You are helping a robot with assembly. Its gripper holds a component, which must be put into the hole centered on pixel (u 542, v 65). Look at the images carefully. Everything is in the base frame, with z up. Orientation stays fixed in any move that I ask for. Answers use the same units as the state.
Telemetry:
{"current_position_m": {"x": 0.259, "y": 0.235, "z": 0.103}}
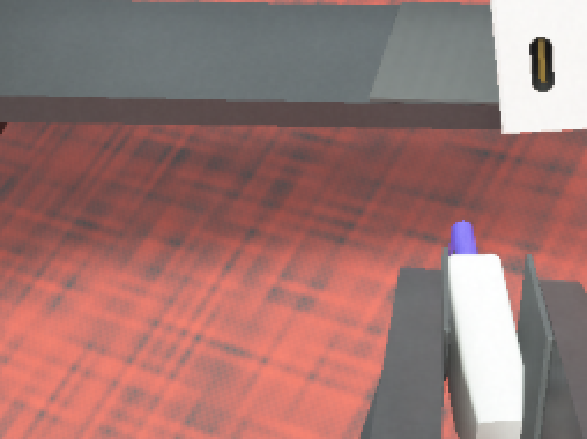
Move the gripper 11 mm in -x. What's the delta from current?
{"x": -0.011, "y": 0.000, "z": 0.000}
